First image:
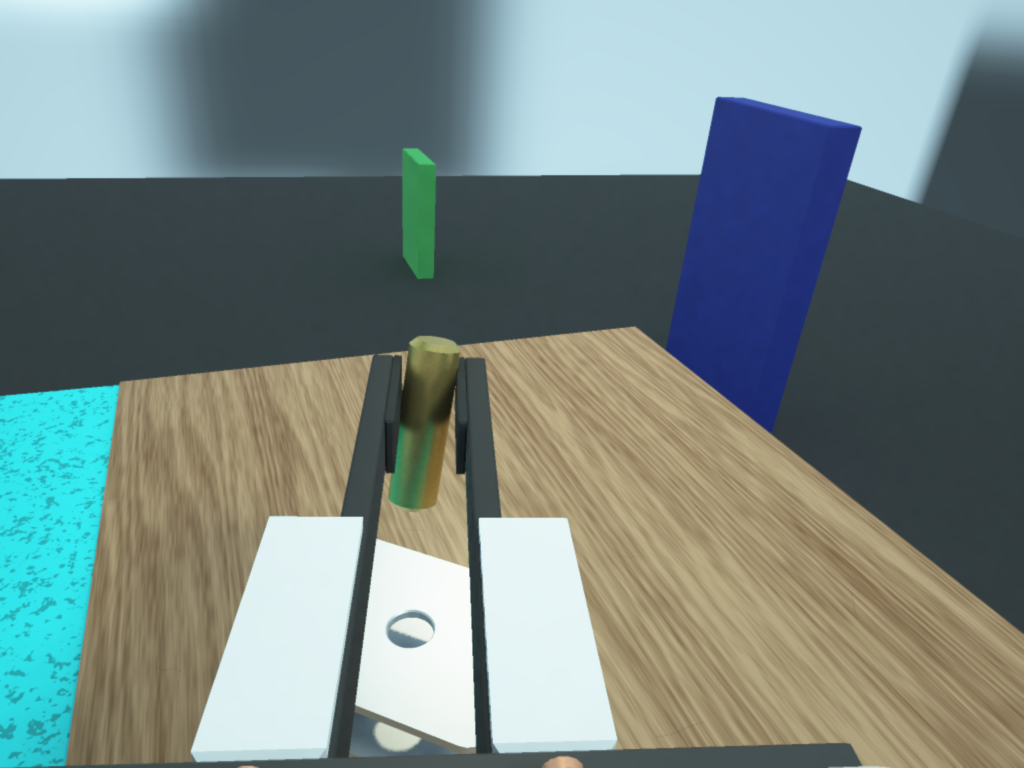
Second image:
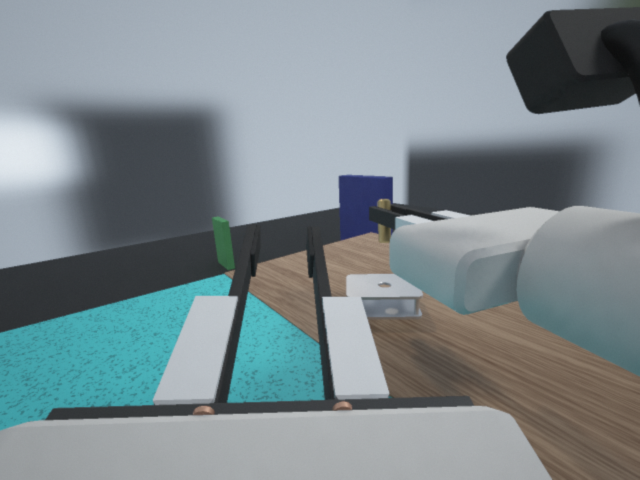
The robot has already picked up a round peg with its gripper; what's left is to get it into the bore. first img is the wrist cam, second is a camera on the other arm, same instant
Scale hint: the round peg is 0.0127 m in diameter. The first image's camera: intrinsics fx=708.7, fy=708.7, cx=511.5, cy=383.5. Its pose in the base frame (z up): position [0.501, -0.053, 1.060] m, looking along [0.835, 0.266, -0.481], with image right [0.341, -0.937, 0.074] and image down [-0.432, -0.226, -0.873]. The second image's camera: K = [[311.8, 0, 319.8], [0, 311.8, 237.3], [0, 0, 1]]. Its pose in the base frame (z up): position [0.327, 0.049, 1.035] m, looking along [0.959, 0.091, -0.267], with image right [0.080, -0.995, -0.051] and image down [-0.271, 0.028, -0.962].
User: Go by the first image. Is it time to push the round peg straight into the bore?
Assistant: No. Swing the round peg's rear end 7° left and 14° toward the camera, pivoting on its lower end. Then guide it straight in.
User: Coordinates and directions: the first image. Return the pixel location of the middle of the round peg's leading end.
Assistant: [411, 504]
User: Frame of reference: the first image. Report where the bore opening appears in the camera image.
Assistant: [410, 628]
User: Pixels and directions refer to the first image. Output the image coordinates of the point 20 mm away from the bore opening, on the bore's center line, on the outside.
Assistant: [411, 577]
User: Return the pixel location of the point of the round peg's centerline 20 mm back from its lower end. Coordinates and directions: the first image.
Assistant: [422, 431]
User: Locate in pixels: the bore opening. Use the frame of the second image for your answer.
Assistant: [384, 284]
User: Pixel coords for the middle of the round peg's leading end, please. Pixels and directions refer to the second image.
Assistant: [384, 243]
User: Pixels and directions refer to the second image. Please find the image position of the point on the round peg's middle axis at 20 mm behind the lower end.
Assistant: [384, 223]
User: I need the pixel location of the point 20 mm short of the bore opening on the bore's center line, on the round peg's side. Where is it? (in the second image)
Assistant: [384, 266]
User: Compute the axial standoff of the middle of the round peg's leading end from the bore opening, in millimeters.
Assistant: 45.3 mm
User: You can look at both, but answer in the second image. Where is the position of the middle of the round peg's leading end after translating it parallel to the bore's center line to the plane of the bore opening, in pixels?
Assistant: [384, 284]
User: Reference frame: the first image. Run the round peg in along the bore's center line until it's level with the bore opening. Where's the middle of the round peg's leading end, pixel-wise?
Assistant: [410, 628]
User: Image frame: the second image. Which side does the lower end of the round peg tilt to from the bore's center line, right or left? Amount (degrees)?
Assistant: right, 1°
